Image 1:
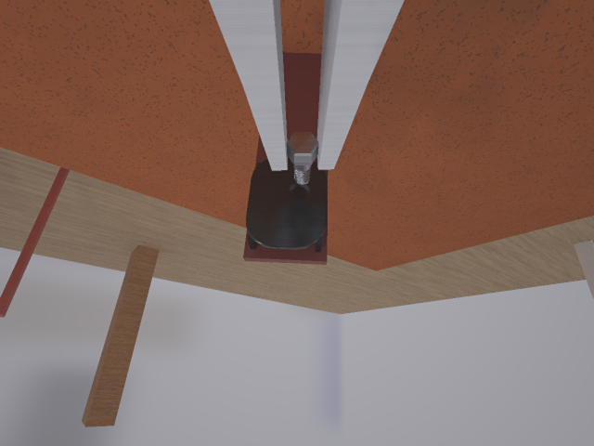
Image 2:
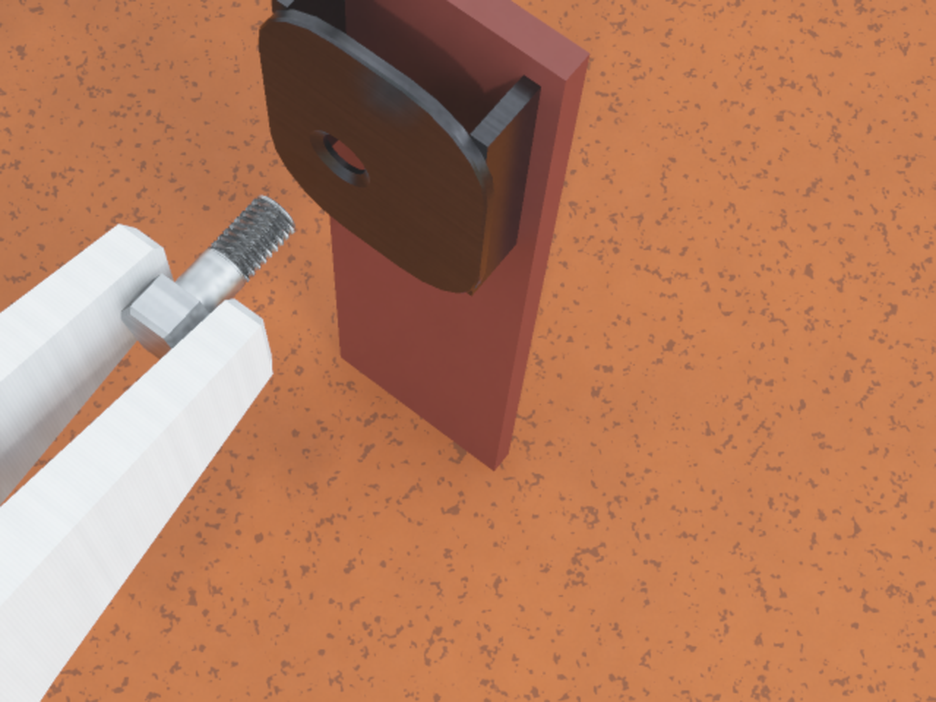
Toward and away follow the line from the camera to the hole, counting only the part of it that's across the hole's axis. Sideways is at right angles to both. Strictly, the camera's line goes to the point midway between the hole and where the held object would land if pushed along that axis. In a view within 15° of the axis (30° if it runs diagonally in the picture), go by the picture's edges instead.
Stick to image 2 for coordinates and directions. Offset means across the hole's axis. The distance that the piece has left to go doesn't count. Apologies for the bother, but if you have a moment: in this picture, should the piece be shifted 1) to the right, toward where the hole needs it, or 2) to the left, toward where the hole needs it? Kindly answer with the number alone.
1
